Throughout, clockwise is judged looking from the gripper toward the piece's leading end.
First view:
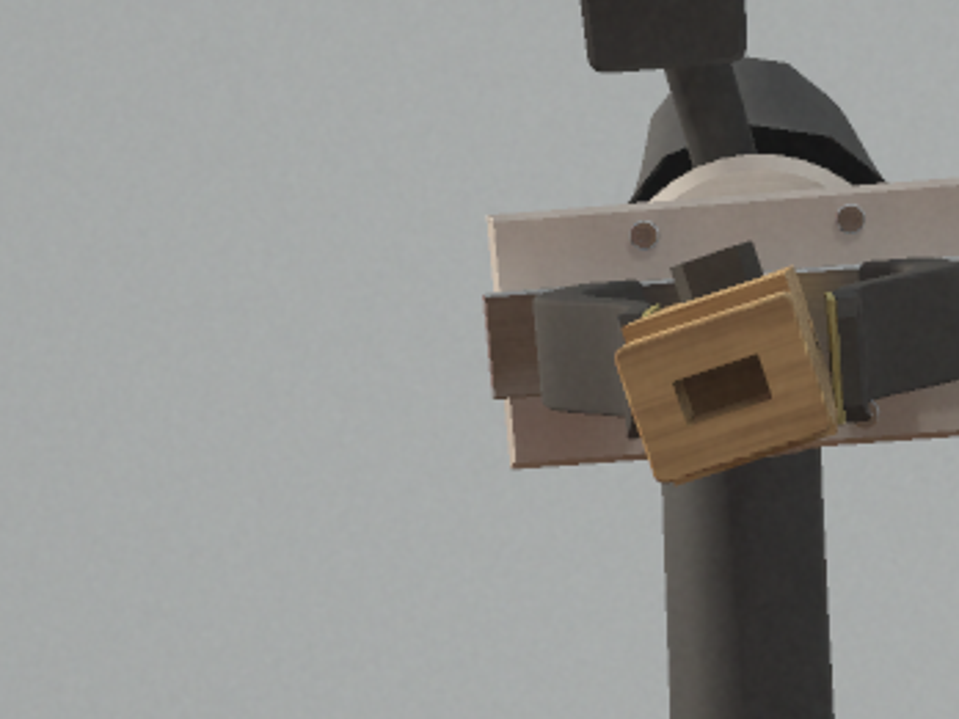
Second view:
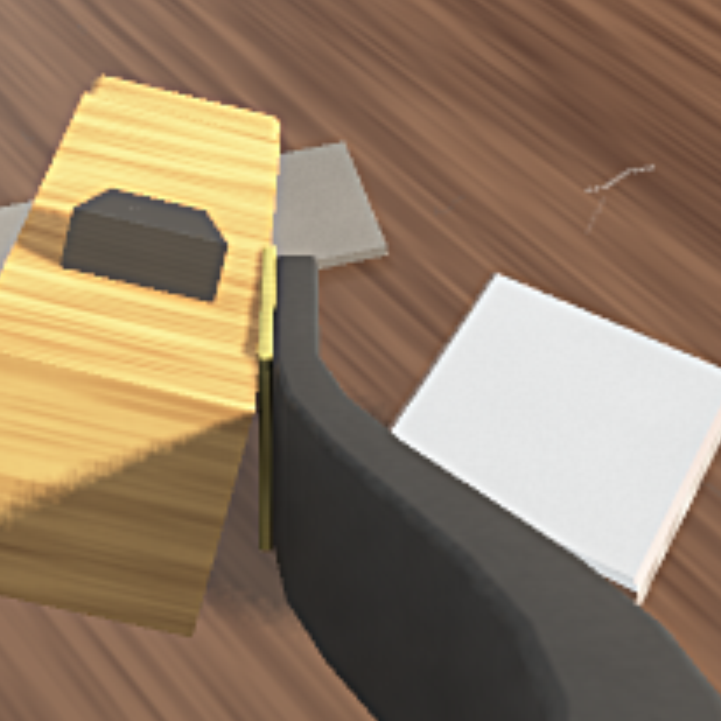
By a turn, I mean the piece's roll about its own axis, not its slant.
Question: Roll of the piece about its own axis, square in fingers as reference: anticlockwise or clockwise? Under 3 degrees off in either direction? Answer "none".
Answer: clockwise
